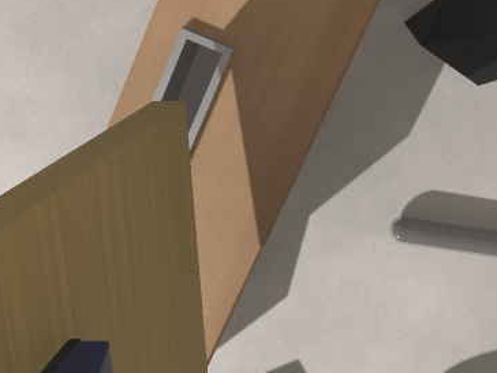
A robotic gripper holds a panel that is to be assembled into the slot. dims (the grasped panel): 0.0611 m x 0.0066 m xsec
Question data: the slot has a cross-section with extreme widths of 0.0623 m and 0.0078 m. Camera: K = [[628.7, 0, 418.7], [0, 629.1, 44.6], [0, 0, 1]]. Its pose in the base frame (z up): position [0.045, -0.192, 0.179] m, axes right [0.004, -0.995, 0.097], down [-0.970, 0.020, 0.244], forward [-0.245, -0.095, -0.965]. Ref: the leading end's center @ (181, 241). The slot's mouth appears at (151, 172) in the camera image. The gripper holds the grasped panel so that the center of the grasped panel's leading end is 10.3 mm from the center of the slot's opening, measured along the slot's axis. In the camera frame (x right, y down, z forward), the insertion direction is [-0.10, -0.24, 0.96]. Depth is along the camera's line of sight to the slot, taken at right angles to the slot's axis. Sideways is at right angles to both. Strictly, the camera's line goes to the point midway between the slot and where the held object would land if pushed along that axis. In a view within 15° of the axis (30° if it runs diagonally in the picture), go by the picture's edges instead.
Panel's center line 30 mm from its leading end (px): (106, 334)
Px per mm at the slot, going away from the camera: 4.2
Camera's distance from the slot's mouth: 15.2 cm
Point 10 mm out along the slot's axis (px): (136, 193)
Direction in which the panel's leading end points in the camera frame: [0.04, -0.19, 0.98]
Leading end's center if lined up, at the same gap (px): (135, 194)
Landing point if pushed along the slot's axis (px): (194, 216)
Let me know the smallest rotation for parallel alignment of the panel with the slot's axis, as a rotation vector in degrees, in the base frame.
[8, -3, 0]
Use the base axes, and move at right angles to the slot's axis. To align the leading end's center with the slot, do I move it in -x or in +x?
+x
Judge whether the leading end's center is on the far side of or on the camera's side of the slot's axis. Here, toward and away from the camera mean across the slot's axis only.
Far side
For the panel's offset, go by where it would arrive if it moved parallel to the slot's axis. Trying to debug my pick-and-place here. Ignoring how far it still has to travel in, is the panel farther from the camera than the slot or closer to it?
Farther
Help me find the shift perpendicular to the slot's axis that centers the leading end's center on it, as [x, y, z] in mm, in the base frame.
[11.3, 8.1, 0.0]
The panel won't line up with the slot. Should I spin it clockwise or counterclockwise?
Spin it 26° clockwise.
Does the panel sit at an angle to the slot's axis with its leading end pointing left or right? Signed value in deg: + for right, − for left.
8
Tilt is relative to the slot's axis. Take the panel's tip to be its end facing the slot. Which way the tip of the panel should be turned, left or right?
It should be turned to the left.
